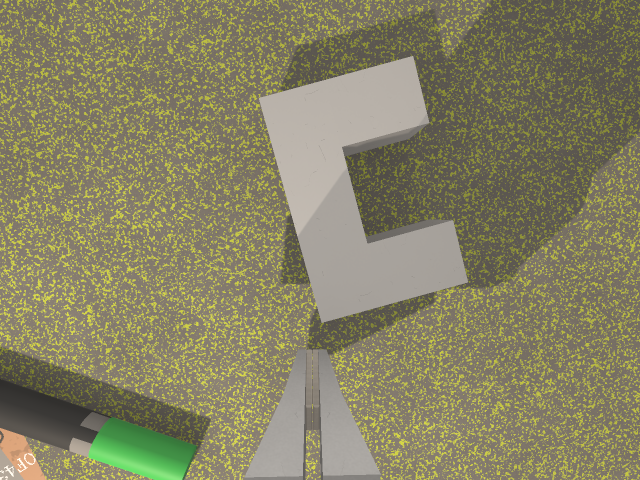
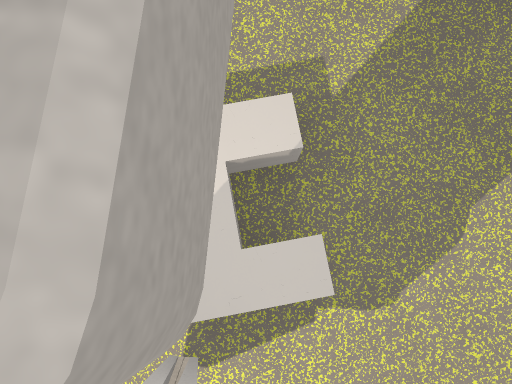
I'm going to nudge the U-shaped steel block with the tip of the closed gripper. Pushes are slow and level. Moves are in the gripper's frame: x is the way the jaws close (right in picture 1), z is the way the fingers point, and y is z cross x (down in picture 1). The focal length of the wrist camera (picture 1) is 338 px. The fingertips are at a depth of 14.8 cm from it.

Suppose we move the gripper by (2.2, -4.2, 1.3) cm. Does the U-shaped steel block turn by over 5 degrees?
Yes.

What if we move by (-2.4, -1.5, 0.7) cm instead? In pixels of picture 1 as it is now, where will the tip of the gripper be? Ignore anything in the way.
(257, 323)

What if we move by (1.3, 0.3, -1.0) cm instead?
(343, 382)
